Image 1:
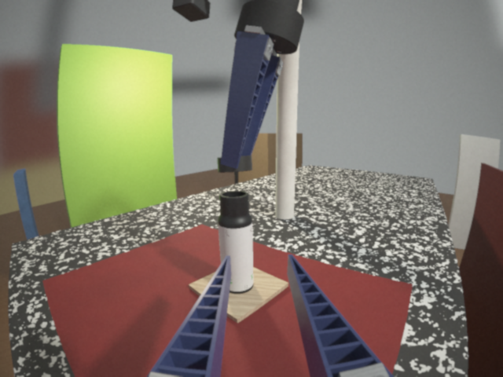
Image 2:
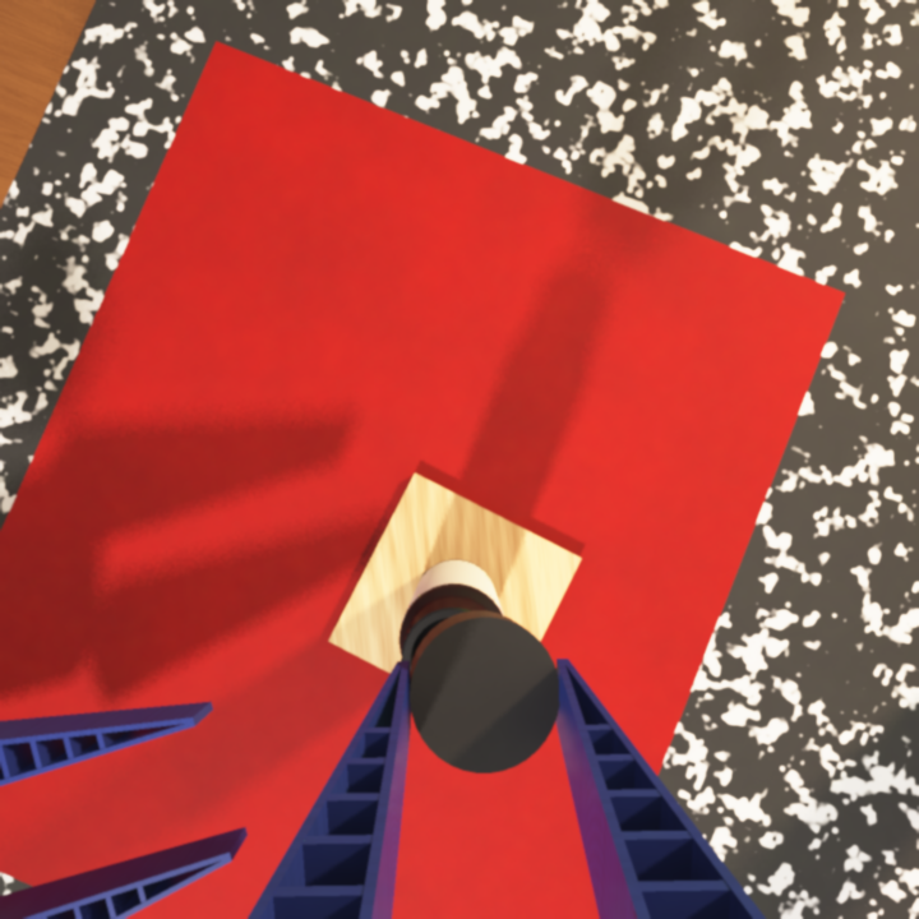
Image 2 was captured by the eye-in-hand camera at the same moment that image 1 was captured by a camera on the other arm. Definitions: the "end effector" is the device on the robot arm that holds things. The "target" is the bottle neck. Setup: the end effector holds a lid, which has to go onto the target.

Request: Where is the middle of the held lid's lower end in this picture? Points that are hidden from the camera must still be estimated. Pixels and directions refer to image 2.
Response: (478, 681)
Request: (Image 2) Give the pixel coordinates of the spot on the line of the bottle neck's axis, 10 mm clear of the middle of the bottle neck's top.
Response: (452, 669)
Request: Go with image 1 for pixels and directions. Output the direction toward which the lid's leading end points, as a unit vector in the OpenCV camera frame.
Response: [0.06, 0.99, 0.12]
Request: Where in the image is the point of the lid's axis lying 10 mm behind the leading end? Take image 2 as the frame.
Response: (483, 689)
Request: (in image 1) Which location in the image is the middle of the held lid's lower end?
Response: (235, 171)
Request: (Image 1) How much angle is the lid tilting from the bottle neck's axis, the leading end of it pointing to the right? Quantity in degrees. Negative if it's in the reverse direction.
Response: 2
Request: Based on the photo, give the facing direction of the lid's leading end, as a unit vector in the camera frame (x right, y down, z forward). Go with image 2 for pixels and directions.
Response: [-0.08, 0.11, 0.99]
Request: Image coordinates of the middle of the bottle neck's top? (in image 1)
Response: (234, 193)
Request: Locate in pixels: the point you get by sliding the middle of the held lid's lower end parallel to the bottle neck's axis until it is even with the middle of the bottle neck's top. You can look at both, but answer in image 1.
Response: (235, 192)
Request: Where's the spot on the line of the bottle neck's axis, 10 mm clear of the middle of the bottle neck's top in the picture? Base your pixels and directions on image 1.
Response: (233, 184)
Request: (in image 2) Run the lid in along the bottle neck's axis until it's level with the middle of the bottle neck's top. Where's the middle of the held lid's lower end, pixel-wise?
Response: (476, 659)
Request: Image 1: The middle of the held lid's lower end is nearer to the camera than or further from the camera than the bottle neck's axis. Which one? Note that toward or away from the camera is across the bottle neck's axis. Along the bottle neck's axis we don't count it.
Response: Further
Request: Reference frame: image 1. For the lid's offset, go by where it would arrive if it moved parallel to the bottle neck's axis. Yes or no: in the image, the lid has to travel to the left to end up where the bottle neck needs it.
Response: Yes
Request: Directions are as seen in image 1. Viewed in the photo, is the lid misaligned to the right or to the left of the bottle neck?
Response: Right
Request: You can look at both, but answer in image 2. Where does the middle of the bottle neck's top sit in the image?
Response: (453, 660)
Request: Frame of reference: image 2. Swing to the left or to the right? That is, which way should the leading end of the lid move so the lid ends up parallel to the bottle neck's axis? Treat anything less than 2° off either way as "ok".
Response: Right
